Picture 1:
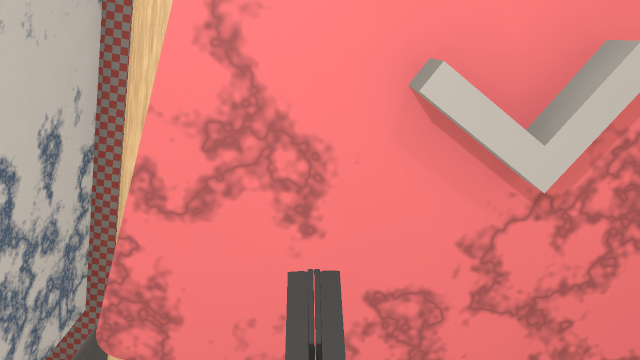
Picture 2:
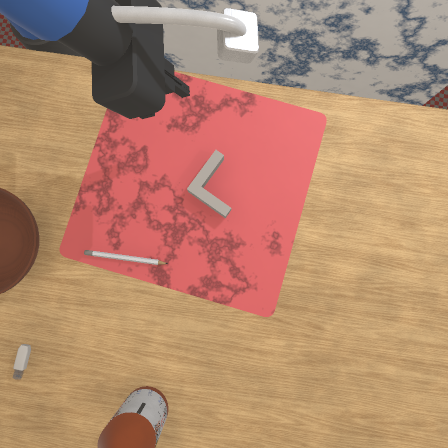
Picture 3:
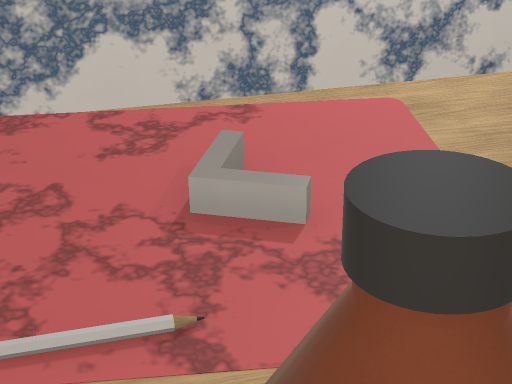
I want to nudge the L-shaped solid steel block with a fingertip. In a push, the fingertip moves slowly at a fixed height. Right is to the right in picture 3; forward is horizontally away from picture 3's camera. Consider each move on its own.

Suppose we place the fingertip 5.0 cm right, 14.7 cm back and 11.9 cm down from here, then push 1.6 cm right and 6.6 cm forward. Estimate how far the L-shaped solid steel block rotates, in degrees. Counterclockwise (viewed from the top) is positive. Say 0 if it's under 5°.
0

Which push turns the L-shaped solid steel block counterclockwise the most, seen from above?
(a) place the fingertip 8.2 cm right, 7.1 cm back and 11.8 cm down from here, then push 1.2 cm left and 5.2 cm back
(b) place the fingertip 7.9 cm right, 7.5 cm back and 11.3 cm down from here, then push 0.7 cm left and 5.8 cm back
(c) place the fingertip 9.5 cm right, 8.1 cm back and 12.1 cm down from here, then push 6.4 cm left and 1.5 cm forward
(c)

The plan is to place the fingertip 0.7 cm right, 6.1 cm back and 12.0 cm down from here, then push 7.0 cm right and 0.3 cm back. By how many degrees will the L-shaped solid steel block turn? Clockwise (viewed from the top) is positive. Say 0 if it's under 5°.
36

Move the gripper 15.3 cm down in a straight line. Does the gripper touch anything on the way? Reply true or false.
true

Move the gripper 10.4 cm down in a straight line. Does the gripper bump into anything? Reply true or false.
false

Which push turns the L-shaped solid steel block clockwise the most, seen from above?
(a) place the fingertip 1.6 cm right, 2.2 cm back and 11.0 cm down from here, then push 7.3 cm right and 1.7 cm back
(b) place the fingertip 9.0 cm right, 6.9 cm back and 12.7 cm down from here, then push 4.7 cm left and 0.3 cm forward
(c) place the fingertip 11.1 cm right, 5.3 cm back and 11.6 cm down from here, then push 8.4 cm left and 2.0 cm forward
(a)
